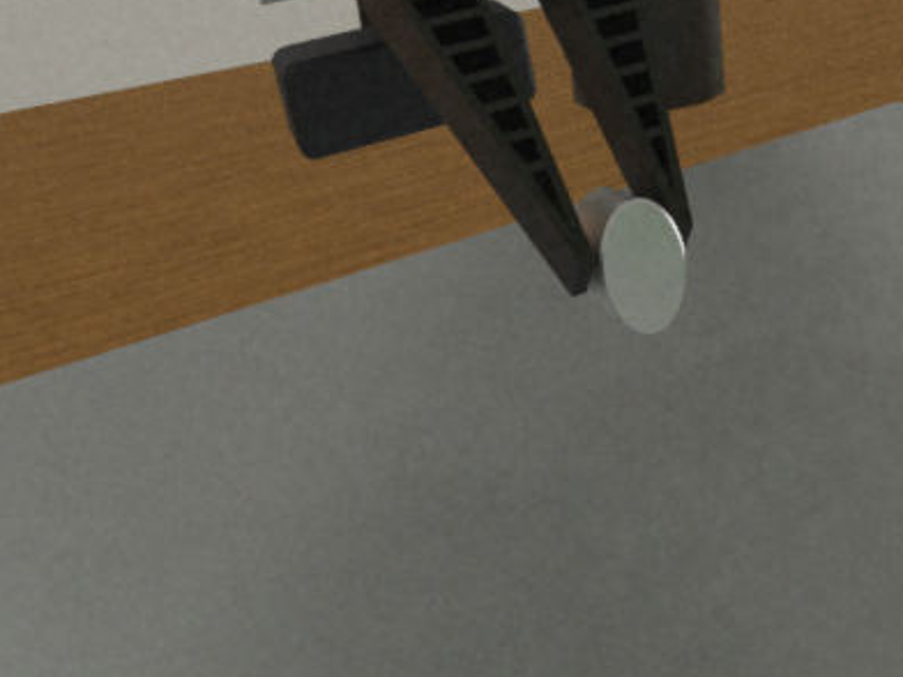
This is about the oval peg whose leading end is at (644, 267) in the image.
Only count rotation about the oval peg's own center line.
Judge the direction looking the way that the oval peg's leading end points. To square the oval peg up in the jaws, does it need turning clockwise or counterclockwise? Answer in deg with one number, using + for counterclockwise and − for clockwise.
-8
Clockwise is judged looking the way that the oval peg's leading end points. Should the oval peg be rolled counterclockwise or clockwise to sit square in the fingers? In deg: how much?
8 degrees clockwise
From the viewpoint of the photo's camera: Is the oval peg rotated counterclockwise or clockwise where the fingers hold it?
Clockwise
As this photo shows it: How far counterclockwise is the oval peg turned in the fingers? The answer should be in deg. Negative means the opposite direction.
-8
